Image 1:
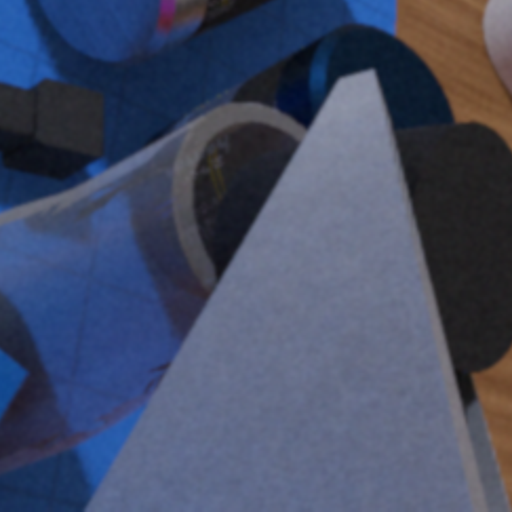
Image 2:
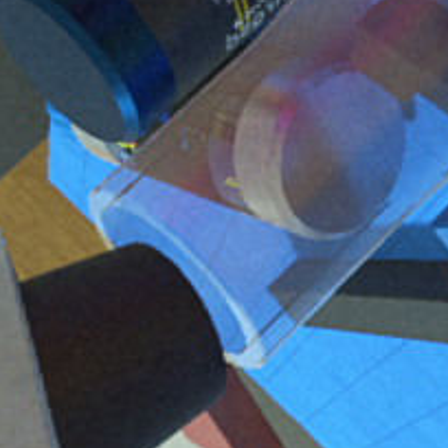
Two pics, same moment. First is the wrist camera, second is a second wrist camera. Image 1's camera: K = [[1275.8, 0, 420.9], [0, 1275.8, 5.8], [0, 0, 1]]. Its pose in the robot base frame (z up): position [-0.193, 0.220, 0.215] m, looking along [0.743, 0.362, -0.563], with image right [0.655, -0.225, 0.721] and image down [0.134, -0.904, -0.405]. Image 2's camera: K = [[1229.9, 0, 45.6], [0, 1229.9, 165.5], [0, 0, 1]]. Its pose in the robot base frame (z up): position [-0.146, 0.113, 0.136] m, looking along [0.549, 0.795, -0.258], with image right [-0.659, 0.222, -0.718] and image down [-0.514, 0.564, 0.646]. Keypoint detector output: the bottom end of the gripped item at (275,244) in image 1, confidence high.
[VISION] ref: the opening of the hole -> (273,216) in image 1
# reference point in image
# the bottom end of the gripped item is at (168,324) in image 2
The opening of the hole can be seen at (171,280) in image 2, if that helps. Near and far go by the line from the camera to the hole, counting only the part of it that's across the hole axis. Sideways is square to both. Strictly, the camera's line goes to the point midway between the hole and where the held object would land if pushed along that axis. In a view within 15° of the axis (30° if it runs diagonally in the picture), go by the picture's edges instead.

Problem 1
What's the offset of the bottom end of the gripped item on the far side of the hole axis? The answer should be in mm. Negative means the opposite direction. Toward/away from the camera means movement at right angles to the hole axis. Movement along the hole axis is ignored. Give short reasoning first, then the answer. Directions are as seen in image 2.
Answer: Image 2: leading end at (168,324), hole at (171,280)
Image 1: leading end at (275,244), hole at (273,216)
Let g be the gap along the axis, d the offset away from image 2's camera, and s the offset downward in image 2
s ≈ 3.9 mm
In image 2 it looks 4.2 mm out along the axis: 0.96 g + 0.27 d = 4.2
In image 1 it looks 3.4 mm across the axis (down is positive): -0.71 d - 0.71 s = 3.4
Solving: g = 6.8 mm, d = -8.7 mm
Final answer: -8.7
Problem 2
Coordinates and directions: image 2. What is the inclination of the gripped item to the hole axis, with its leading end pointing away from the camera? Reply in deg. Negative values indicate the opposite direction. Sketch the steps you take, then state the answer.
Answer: If it were straight, the gripped item would be seen about 76° from end-on
It's seen about 64° from end-on
Its back end leans 76 - 64 = 12° nearer to the camera, so its leading end points further from the camera
Final answer: 12
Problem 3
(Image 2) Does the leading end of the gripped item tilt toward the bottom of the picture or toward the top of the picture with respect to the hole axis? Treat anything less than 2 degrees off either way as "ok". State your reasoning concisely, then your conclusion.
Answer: Leading end at (168,324)
10 mm back along its center line: (106,357)
If it were straight, that would be at (114,376)
The difference has a component of 19.6 px toward the top of the picture
At about 7.87 px/mm, that's 19.6 / 7.87 = 2.5 mm
Its back end leans asin(2.5 / 10) = 14° that way, so its leading end points toward the bottom of the picture
Final answer: down
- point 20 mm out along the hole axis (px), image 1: (375,167)
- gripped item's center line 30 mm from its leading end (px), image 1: (475,244)
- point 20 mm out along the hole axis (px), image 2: (69,379)
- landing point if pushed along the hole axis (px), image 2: (204,289)
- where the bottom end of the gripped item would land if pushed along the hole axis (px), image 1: (241,260)
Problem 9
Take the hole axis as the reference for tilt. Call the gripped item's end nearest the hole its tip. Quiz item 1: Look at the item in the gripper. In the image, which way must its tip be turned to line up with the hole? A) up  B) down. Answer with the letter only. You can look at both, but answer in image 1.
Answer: B
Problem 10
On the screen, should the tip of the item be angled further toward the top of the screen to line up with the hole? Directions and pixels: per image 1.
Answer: No
